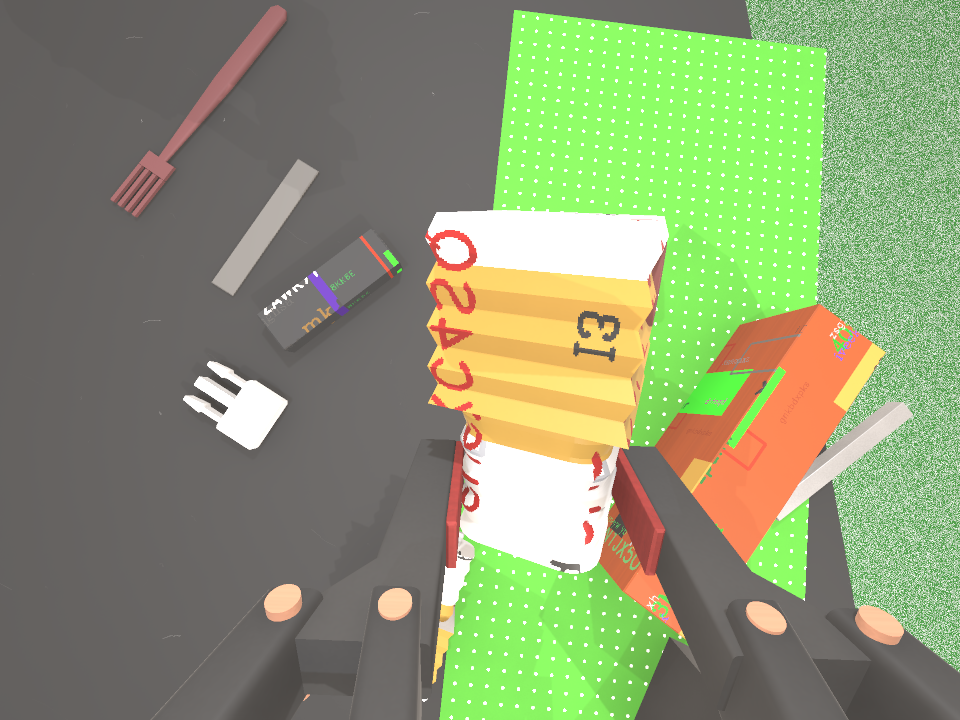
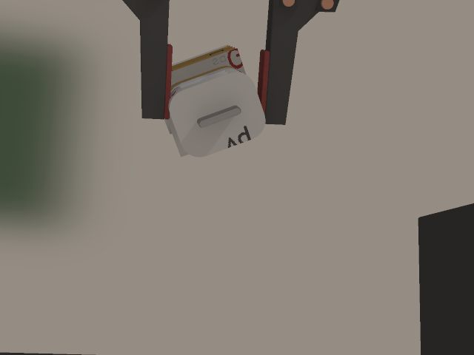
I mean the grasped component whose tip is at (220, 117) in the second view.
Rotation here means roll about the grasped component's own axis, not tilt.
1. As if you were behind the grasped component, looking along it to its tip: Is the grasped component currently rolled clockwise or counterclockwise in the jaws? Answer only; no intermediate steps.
clockwise
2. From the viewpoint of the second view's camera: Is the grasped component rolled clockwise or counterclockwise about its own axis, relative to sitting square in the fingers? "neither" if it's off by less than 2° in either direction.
counterclockwise
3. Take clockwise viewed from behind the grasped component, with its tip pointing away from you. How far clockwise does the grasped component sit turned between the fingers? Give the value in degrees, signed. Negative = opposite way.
23
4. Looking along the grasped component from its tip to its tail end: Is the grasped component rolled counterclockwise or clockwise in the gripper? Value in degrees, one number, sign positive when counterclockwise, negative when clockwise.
23
